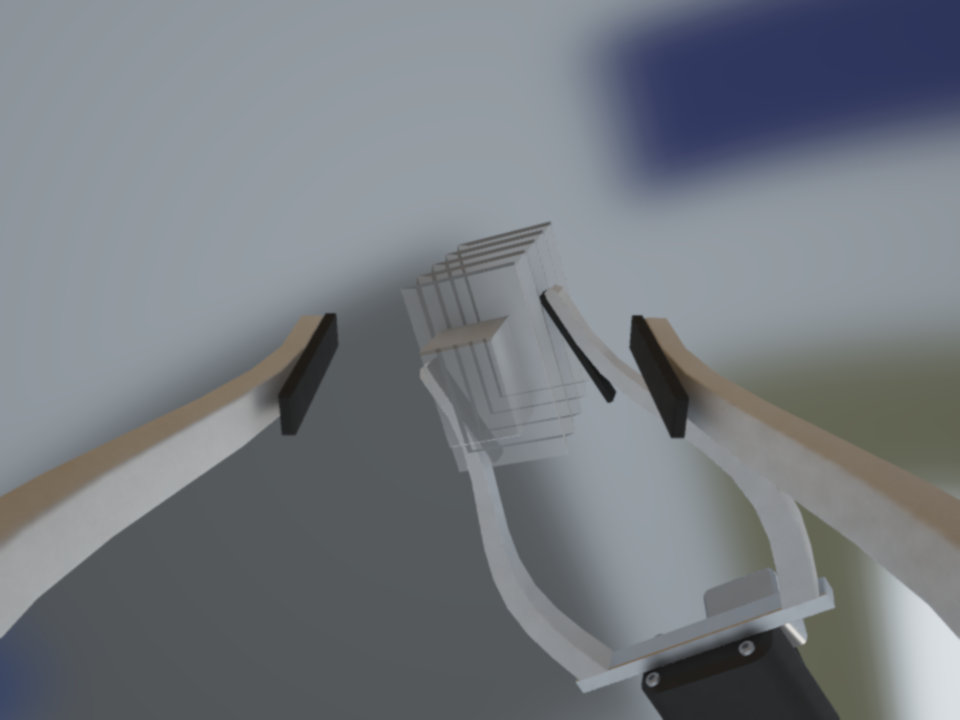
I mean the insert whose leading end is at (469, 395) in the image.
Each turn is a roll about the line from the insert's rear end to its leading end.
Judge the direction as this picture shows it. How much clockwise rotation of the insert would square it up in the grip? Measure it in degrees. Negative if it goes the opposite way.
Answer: -19
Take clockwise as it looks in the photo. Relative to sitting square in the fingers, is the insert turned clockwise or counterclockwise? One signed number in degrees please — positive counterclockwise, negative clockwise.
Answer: -19
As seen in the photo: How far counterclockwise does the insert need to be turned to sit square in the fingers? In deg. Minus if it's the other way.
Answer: +19
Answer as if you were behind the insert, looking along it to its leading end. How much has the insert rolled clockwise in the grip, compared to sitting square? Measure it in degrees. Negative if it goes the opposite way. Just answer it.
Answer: -19
